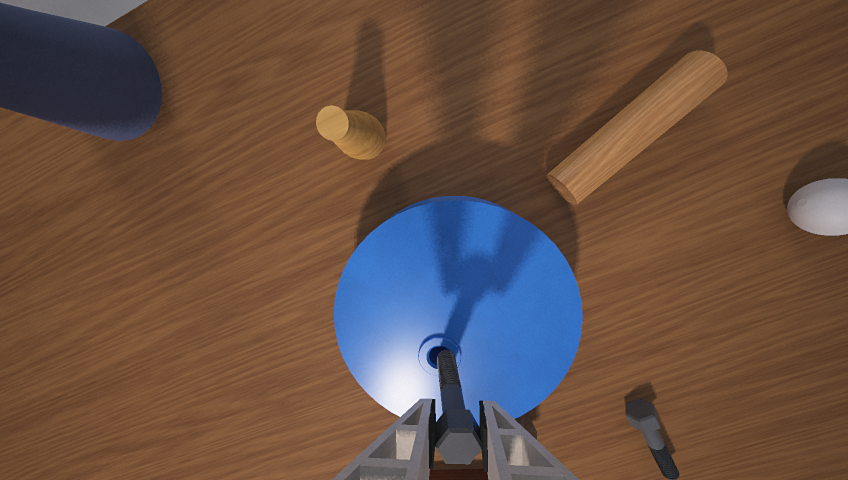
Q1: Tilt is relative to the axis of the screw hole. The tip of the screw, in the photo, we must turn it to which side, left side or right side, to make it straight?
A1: right
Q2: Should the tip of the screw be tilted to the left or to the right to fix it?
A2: The tip should be tilted to the right.
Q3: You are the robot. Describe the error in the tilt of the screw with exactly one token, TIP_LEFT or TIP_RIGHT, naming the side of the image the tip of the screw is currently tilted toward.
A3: TIP_LEFT
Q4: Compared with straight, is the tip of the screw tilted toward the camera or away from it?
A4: The tip is tilted 2° toward the camera.
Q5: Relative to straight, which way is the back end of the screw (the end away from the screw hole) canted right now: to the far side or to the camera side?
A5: Far side
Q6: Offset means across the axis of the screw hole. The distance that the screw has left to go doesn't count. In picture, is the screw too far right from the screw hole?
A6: Yes
